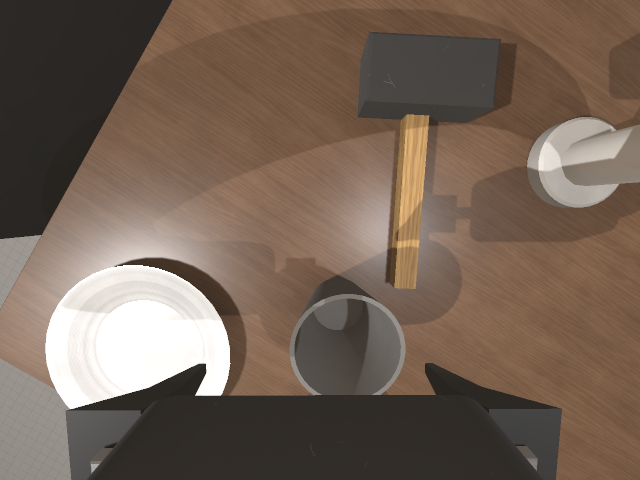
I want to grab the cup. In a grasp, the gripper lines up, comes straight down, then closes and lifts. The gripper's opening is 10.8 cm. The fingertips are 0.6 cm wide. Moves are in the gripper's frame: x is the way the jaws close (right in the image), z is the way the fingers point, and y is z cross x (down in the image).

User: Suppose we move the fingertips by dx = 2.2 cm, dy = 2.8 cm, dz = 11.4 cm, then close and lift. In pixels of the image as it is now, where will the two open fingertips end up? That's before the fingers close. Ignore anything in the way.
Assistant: (279, 331) and (404, 331)

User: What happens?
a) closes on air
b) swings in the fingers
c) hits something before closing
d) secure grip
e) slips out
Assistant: d

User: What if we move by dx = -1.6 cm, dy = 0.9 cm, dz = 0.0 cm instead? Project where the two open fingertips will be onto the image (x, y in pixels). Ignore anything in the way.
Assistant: (175, 384) and (393, 384)

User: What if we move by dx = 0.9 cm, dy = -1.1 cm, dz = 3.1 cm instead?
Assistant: (239, 323) and (422, 322)
